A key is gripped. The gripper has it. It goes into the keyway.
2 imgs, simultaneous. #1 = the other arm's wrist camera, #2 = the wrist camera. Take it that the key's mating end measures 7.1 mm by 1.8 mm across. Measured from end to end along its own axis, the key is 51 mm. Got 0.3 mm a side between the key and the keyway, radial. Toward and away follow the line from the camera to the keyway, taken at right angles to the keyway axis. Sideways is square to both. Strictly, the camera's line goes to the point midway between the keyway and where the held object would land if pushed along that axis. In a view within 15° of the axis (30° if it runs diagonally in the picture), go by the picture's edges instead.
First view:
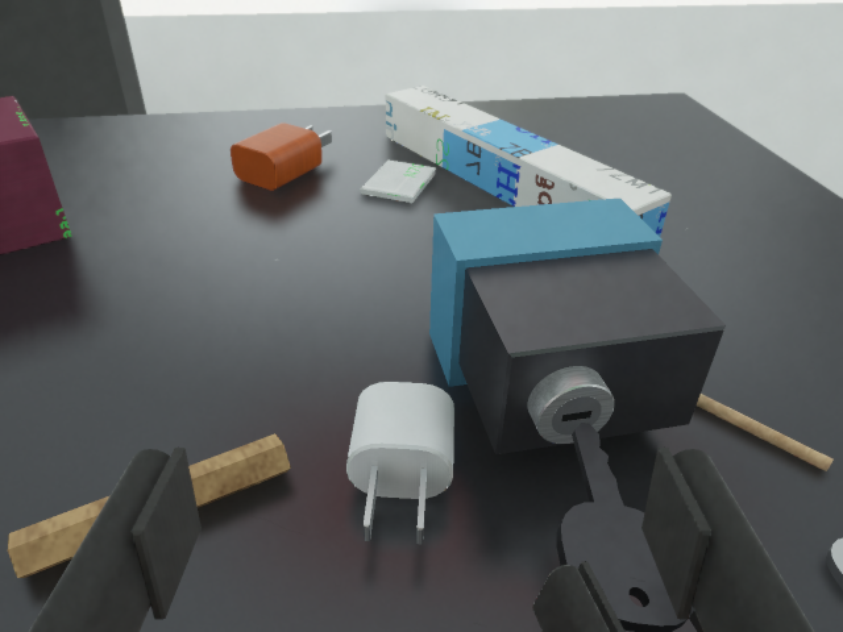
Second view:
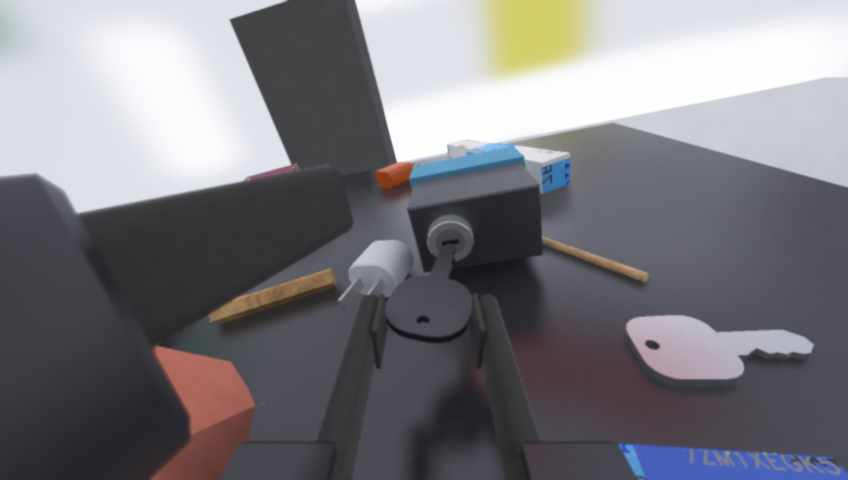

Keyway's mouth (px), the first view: x=576, y=416
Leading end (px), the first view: x=584, y=425
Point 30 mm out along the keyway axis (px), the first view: x=632, y=514
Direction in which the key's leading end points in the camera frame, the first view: [-0.02, -0.59, 0.80]
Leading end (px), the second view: x=450, y=245
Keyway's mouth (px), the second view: x=450, y=242
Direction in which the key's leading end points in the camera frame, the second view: [0.25, -0.48, 0.84]
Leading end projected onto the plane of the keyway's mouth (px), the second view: x=450, y=241
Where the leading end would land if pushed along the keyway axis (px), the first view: x=578, y=414
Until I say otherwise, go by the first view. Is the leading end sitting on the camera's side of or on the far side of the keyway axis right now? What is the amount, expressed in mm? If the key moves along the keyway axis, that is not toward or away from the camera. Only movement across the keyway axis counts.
0 mm
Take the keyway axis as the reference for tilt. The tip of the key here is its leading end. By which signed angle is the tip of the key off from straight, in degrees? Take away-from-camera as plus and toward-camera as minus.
+6°
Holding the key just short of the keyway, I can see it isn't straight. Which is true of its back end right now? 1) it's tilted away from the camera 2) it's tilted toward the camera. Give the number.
2
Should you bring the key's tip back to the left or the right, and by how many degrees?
The left, 10°
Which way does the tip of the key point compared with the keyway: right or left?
Right
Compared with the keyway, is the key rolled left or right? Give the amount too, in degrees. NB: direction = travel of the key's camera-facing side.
Right, 12°
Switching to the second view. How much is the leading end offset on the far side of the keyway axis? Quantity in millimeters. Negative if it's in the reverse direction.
-1
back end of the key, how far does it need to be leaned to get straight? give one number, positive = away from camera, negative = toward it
-2°
